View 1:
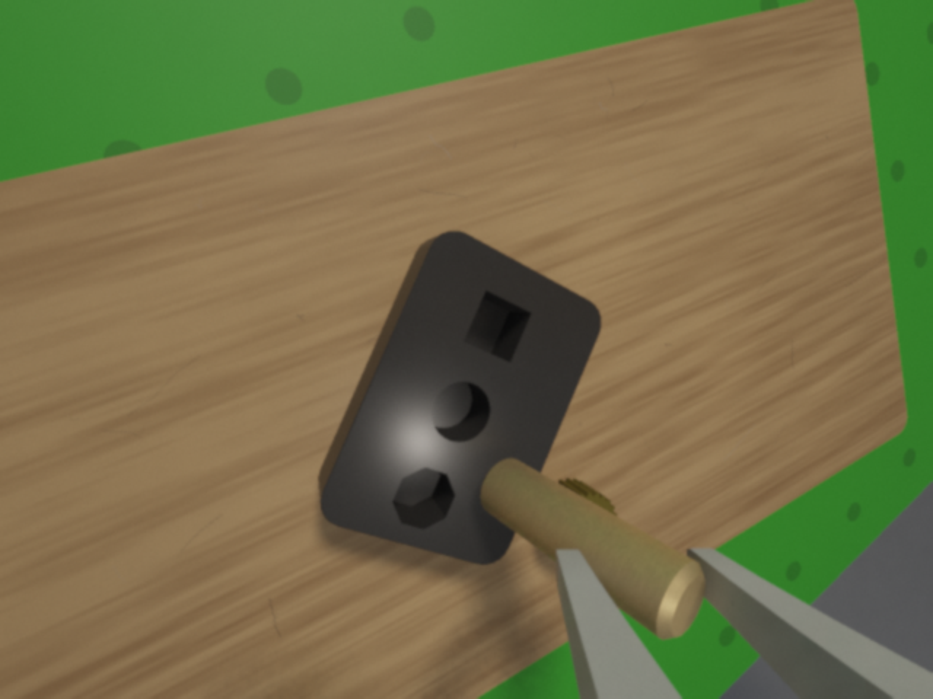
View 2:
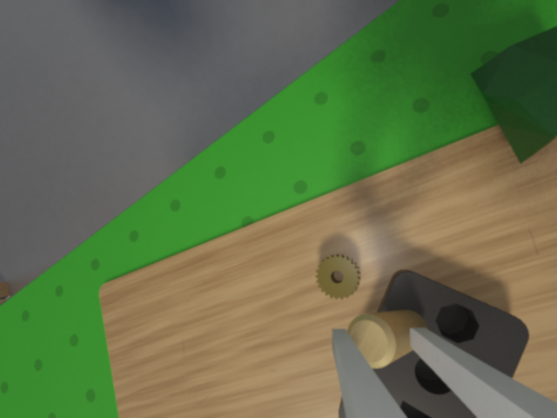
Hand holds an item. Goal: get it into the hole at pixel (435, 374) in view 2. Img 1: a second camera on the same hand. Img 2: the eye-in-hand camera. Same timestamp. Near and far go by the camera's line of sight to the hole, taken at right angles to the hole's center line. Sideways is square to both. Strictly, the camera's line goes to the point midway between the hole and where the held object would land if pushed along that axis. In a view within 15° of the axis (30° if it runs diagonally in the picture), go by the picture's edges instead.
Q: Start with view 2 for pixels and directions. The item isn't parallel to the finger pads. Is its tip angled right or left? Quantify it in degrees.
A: 37 deg right
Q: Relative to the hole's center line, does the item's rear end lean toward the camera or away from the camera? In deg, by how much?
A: 15 deg toward
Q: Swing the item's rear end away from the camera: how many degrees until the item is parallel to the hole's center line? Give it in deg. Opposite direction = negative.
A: 15
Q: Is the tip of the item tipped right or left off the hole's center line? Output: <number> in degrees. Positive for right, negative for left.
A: 14
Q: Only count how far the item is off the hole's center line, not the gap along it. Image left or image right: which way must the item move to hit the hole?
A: Image right
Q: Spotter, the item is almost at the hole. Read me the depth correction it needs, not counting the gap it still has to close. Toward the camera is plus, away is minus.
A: -24 mm
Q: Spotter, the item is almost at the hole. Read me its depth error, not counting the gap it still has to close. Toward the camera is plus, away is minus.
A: +24 mm
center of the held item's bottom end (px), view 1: [498, 483]
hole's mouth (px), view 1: [461, 412]
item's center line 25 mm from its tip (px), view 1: [563, 524]
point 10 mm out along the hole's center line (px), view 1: [473, 420]
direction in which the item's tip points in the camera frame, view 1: [-0.61, -0.22, 0.76]
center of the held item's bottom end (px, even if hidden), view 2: [409, 328]
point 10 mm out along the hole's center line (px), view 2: [439, 383]
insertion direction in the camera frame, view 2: [0.31, 0.14, 0.94]
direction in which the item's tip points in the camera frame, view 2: [0.60, 0.25, 0.76]
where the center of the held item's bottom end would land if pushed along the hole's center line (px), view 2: [408, 326]
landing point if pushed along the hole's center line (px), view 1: [494, 478]
